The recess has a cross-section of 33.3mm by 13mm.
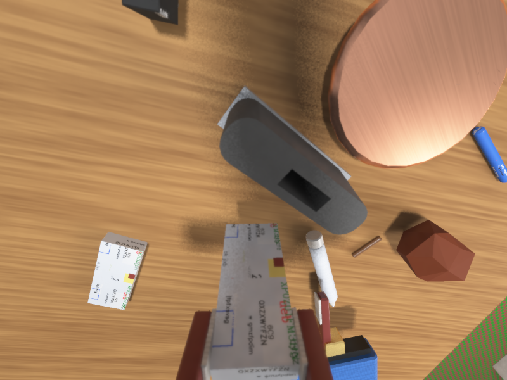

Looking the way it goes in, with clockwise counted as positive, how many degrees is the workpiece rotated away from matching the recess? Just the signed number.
-38
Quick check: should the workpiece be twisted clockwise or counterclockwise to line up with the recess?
clockwise
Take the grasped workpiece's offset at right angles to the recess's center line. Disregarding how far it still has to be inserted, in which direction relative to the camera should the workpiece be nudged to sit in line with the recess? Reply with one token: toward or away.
toward
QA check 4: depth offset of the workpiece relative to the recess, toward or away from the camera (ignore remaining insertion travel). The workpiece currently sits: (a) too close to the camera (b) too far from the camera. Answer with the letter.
b
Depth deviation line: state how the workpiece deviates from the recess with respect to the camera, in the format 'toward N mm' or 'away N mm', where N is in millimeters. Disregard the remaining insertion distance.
away 22 mm
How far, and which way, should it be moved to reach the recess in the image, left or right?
36 mm right
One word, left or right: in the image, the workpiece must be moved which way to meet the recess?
right
